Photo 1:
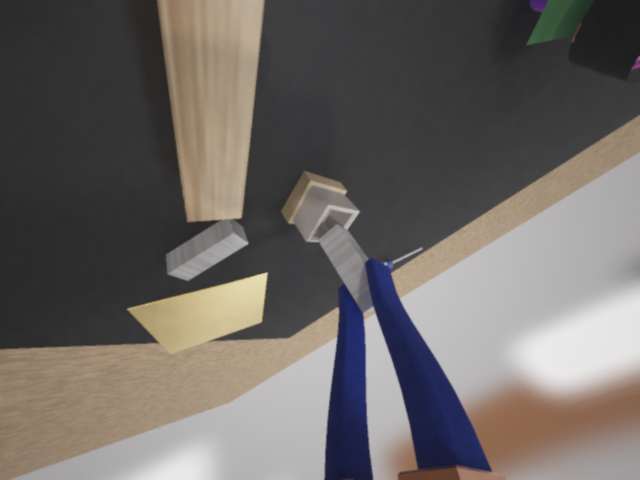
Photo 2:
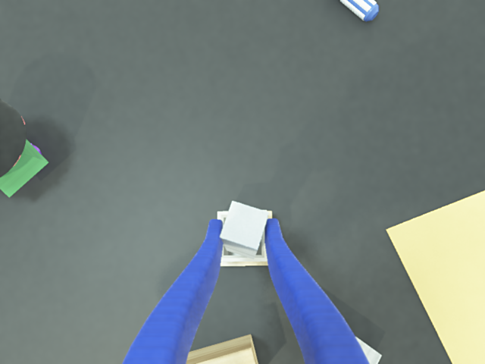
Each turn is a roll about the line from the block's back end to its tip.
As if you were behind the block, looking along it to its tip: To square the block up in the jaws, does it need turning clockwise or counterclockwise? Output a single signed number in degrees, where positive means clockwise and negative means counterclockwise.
-19

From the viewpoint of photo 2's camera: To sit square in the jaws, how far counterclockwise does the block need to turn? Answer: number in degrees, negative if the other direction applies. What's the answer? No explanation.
19

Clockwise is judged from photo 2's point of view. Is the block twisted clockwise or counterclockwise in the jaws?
Clockwise
